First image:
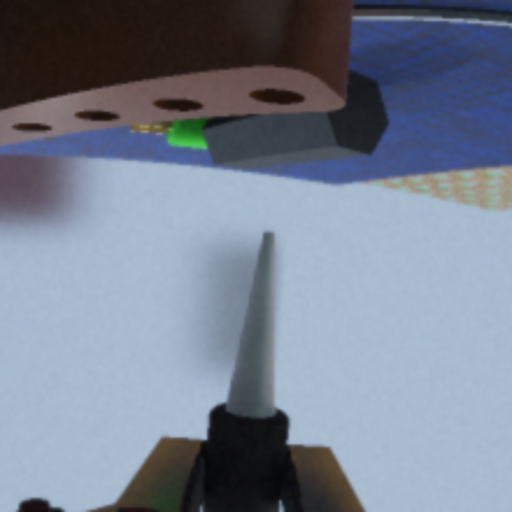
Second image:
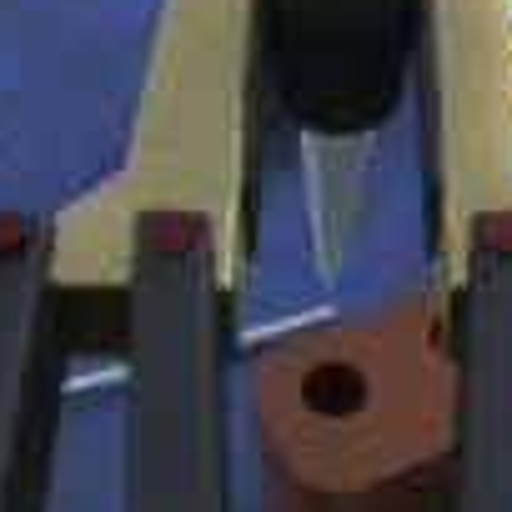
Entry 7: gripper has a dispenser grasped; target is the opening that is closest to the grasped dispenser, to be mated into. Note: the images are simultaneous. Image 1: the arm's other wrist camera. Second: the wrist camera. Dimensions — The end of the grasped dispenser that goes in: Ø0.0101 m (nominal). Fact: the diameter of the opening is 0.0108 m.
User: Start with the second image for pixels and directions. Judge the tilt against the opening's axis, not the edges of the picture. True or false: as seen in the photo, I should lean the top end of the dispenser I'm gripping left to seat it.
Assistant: True
